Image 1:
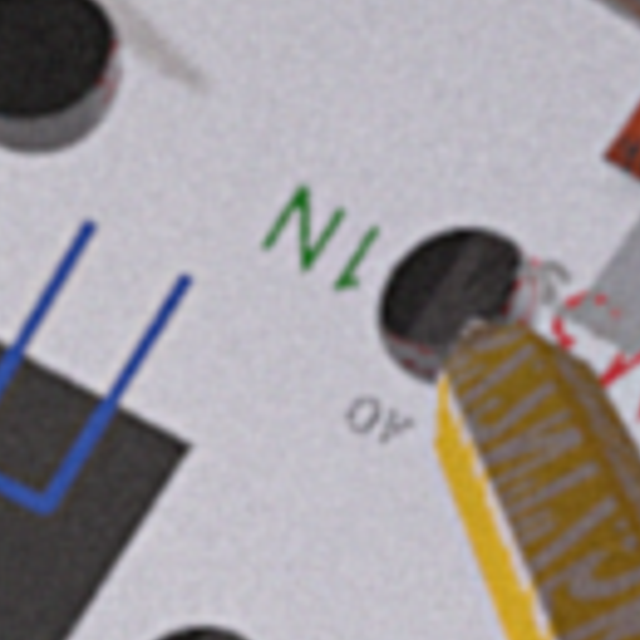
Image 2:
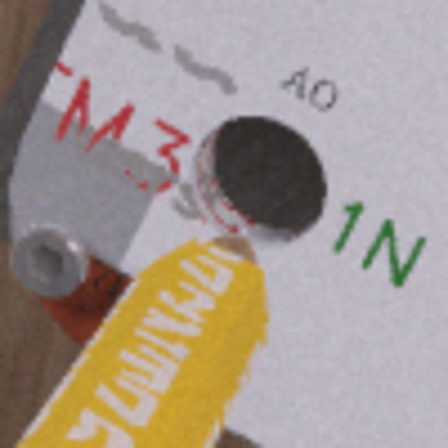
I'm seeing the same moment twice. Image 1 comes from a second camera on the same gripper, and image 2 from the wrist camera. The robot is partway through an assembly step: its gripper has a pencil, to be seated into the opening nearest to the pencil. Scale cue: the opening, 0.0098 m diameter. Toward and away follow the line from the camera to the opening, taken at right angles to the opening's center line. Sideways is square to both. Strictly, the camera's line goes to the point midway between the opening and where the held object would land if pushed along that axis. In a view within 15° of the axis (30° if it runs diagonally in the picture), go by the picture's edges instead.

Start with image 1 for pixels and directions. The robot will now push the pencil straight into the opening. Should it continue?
Not yet. Swing the pencil's back end 5° away from the camera, pivoting on its leading end. Shift the pencil 2 mm away from the camera. Then guide it straight in.
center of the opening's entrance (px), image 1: x=459, y=308
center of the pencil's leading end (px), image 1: x=474, y=327
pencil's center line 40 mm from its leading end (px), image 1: x=599, y=592
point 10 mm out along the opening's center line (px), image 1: x=488, y=371
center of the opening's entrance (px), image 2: x=258, y=183
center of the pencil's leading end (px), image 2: x=244, y=237
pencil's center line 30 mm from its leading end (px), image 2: x=153, y=389
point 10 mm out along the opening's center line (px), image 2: x=227, y=214
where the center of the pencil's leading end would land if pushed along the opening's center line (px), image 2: x=270, y=211
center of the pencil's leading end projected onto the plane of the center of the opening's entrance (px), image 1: x=449, y=275
